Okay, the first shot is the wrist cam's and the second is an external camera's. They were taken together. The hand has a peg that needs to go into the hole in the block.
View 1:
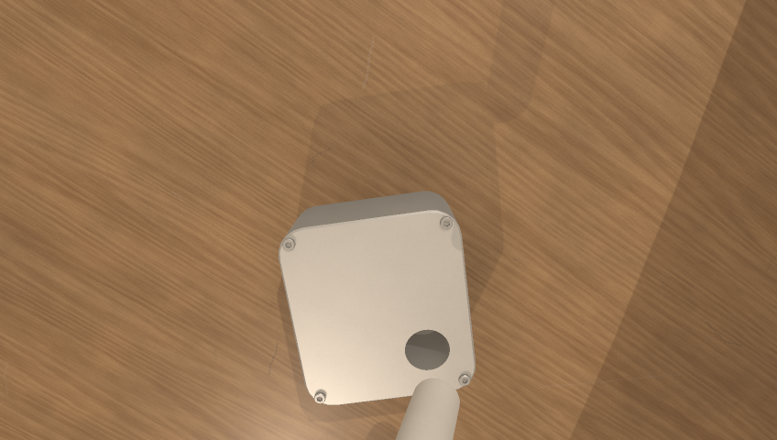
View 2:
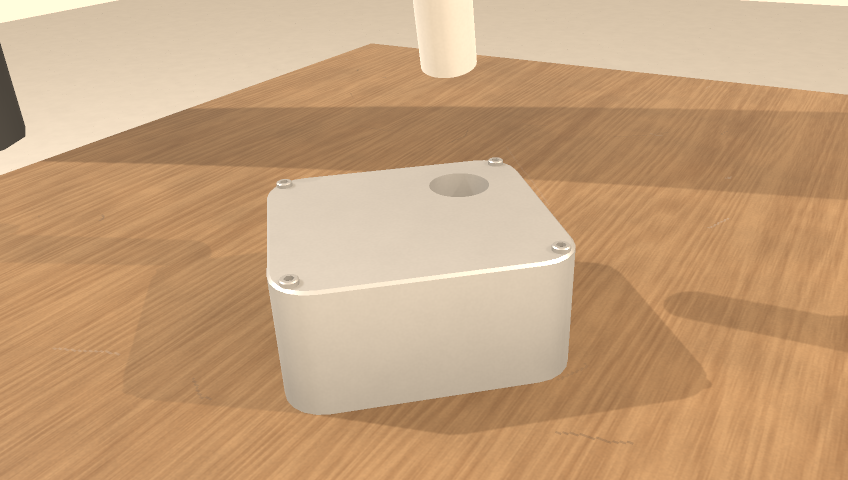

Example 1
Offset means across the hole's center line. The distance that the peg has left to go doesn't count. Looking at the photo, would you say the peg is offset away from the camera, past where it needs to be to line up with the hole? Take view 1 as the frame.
No
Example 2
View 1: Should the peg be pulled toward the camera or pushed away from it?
pushed
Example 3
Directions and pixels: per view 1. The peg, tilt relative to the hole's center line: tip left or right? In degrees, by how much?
right, 12.8°
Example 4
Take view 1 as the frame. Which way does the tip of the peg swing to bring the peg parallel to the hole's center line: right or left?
left
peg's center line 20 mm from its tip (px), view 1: (426, 434)
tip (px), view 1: (436, 400)
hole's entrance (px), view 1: (427, 350)
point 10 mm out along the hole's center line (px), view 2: (458, 154)
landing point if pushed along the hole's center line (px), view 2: (451, 185)
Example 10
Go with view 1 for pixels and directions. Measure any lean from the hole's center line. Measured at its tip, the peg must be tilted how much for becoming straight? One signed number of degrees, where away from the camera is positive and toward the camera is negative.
-7.1°
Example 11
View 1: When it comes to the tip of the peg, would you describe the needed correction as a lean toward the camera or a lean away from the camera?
Toward
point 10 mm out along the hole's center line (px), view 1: (429, 363)
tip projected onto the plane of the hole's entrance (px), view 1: (427, 344)
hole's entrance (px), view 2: (459, 184)
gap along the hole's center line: 37.4 mm
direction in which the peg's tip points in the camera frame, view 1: [0.24, -0.17, 0.96]
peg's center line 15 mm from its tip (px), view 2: (444, 13)
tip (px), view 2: (448, 63)
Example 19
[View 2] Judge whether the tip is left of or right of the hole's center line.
left
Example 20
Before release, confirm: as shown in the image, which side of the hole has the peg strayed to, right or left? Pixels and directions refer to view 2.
Left
